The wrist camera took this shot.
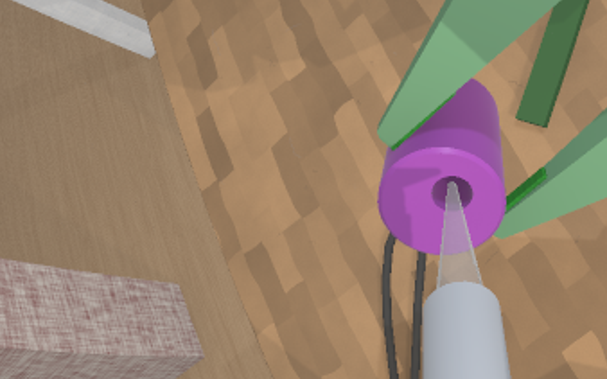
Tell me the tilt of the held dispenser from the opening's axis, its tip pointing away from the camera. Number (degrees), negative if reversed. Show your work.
Tip at (452, 185)
50 mm back along its center line: (460, 301)
If it were straight, that would be at (447, 311)
The difference has a component of 10.6 px closer to the camera
At about 3.71 px/mm, that's 10.6 / 3.71 = 2.9 mm
Its back end leans asin(2.9 / 50) = 3° that way, so its tip points farther from the camera
Final answer: 3
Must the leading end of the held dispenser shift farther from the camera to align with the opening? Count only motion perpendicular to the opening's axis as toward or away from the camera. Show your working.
Tip at (452, 185), opening at (452, 193)
Gap along the axis ≈ 9.1 mm
Pushed straight in, it lands at (452, 167)
Its miss has a component of 26.3 px closer to the camera
Scale that way ≈ 3.13 px/mm
Offset = 26.3 / 3.13 = 8.4 mm
Final answer: Yes
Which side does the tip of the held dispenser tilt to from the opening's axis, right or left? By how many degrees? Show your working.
Tip at (452, 185)
50 mm back along its center line: (460, 301)
If it were straight, that would be at (447, 311)
The difference has a component of 12.8 px right
At about 4.99 px/mm, that's 12.8 / 4.99 = 2.6 mm
Its back end leans asin(2.6 / 50) = 3° that way, so its tip points left
Final answer: 3° left
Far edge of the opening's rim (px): (451, 211)
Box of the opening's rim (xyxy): [431, 176, 472, 211]
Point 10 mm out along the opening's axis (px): (451, 213)
